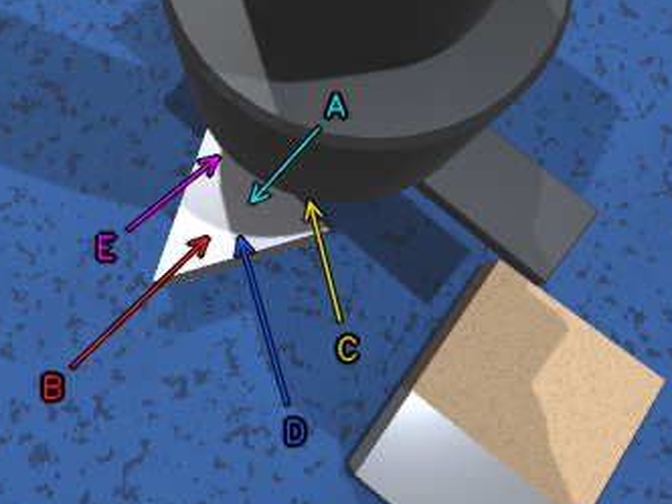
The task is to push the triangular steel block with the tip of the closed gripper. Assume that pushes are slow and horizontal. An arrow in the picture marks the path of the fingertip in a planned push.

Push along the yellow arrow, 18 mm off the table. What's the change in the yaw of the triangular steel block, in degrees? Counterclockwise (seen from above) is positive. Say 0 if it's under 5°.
30
